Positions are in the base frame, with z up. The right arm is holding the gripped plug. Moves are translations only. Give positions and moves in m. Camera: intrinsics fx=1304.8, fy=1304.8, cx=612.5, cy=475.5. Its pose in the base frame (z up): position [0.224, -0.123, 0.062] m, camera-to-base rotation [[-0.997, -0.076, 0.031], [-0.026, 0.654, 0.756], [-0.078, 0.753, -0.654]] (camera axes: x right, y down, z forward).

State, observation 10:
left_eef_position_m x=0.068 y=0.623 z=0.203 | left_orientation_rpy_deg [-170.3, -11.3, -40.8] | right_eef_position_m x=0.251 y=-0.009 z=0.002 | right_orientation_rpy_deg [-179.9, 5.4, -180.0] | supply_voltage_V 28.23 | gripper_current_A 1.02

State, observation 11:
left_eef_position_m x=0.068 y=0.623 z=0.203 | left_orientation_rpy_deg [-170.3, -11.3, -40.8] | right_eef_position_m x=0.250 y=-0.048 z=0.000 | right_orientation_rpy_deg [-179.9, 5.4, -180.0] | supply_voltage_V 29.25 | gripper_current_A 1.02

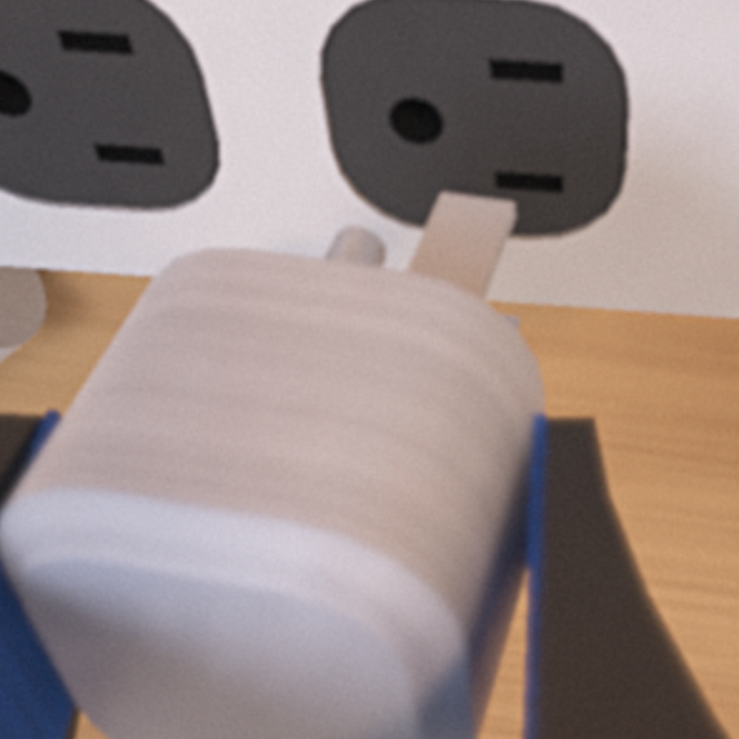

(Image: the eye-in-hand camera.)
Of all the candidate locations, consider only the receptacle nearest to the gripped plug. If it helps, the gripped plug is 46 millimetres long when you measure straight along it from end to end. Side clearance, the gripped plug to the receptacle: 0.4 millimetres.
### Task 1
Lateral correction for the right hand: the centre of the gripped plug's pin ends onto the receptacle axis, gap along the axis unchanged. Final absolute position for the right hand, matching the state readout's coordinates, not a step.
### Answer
x=0.249 y=-0.048 z=0.000

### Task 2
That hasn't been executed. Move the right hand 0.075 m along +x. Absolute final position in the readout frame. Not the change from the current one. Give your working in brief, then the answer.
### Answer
Now at x=0.250 y=-0.048 z=0.000
Move by x=0.075 y=0.000 z=0.000
x: 0.250 + 0.075 = 0.325
y: -0.048 + 0.000 = -0.048
z: 0.000 + 0.000 = 0.000
Final answer: x=0.325 y=-0.048 z=0.000

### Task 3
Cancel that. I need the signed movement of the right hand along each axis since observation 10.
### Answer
x=-0.001 y=-0.039 z=-0.002
